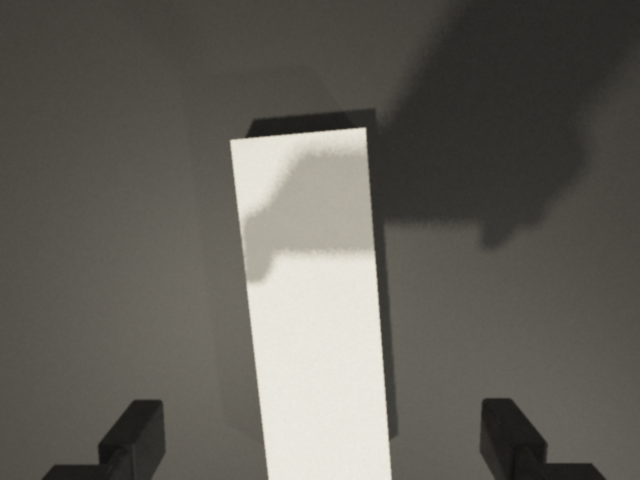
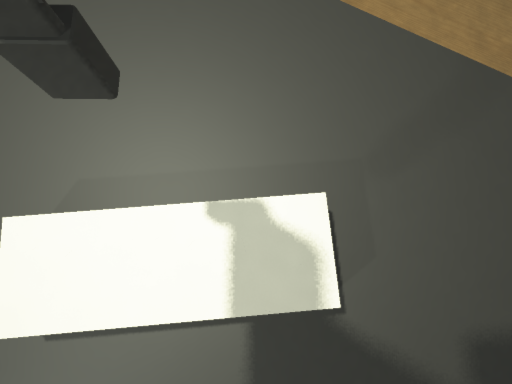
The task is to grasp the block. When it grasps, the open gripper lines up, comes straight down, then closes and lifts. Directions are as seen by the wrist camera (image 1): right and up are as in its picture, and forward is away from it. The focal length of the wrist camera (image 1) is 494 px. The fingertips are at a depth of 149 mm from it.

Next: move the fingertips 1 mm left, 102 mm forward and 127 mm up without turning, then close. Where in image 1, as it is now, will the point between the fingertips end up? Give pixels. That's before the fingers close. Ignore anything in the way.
(320, 101)

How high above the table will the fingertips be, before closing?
14 mm

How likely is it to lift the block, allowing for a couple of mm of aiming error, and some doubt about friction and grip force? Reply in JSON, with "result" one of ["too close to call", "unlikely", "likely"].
{"result": "unlikely"}
